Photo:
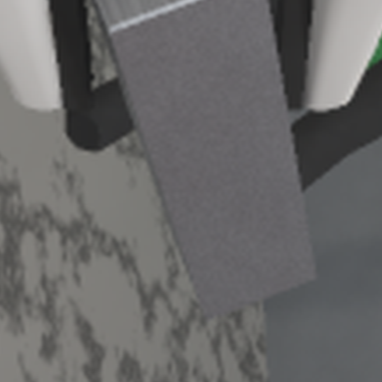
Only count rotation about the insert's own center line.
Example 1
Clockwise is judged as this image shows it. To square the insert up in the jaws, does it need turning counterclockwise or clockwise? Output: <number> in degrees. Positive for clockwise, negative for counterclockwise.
+19.4
